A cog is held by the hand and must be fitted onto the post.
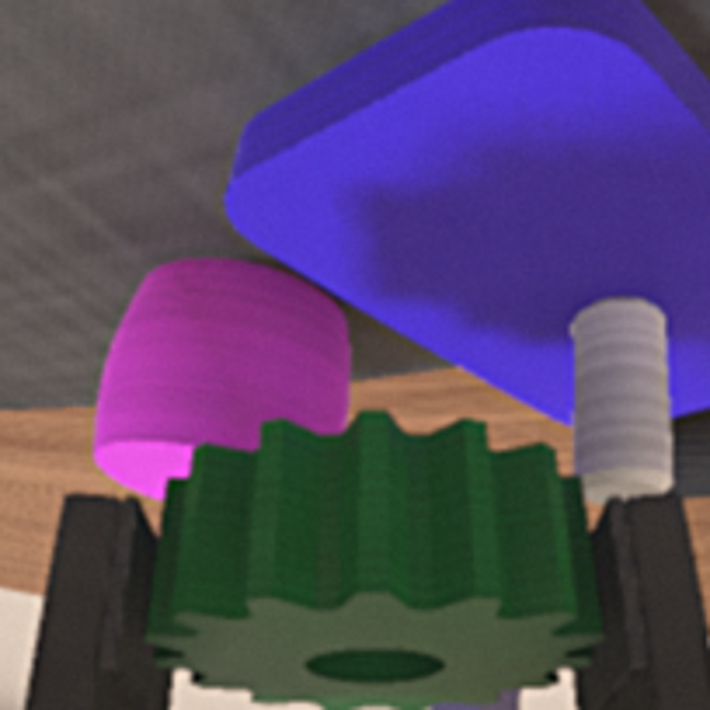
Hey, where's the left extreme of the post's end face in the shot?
(583, 494)
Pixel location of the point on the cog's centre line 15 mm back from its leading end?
(374, 659)
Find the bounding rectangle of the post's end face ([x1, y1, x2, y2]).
[583, 482, 661, 505]
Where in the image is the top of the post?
(622, 494)
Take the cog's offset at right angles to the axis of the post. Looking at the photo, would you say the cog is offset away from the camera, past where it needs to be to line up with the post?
No
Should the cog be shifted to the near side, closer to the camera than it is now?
No
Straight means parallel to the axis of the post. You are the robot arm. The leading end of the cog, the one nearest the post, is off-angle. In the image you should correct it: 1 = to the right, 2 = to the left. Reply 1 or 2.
1
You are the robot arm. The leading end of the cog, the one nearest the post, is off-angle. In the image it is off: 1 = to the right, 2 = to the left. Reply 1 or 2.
2
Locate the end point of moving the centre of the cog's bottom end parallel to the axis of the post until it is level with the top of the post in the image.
(382, 447)
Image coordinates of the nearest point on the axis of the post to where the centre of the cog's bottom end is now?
(622, 556)
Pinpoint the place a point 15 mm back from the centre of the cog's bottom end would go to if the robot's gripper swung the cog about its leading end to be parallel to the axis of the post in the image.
(356, 662)
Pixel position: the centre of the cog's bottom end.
(374, 515)
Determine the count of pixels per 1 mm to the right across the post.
8.8
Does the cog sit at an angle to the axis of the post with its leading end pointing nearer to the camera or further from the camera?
further
